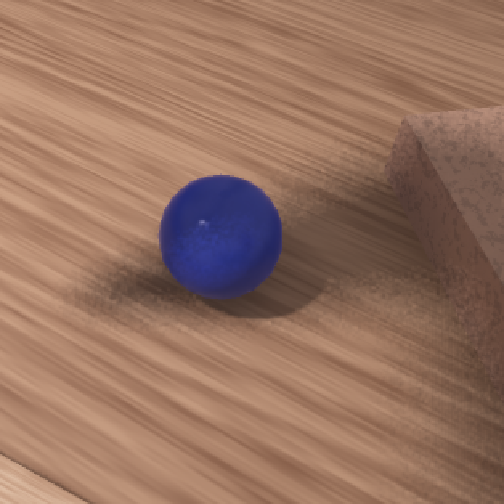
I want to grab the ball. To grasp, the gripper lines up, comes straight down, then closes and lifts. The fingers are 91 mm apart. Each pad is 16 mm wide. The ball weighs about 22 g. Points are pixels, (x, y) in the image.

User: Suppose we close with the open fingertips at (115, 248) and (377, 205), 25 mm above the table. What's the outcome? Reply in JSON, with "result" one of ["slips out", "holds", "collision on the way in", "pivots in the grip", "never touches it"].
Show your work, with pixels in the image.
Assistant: Way in: clear.
The fingers overlap it by 17 mm from their tips.
Width at the pads: 39 mm
Once gripped, the pads press on it about 10° from head-on.
Weight: about 22 g
Center of mass: (220, 236), 1 mm horizontally from the middle of where it's gripped
The pads can hold that.
Answer: {"result": "holds"}
